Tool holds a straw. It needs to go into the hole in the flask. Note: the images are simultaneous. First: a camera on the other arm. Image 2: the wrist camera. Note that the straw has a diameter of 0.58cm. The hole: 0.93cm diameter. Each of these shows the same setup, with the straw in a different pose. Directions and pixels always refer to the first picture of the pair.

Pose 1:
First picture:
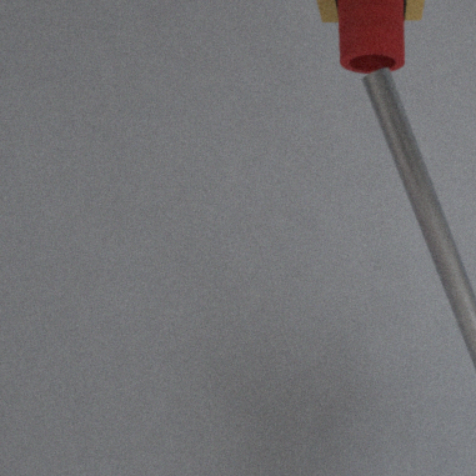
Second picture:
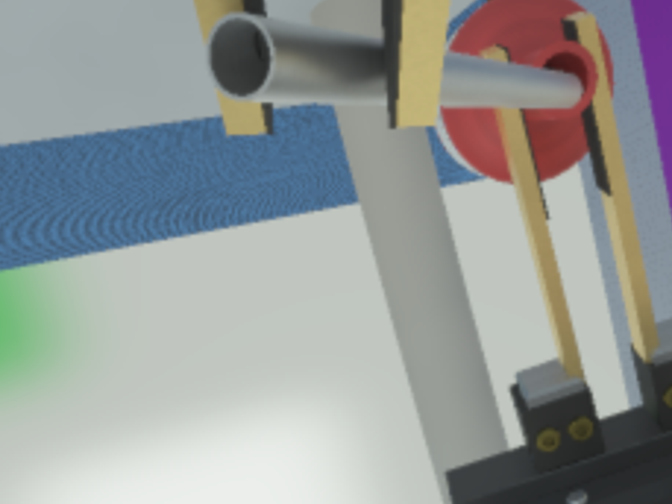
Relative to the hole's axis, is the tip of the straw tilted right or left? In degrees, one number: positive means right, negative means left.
-20

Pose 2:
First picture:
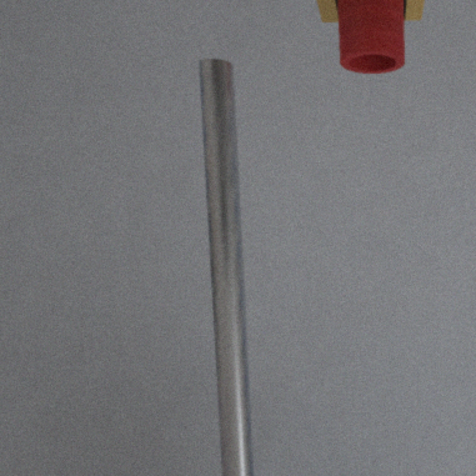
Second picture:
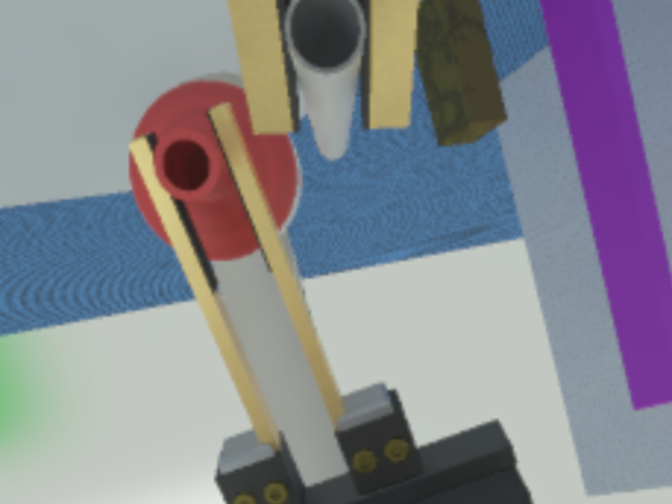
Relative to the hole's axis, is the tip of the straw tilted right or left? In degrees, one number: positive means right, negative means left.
0
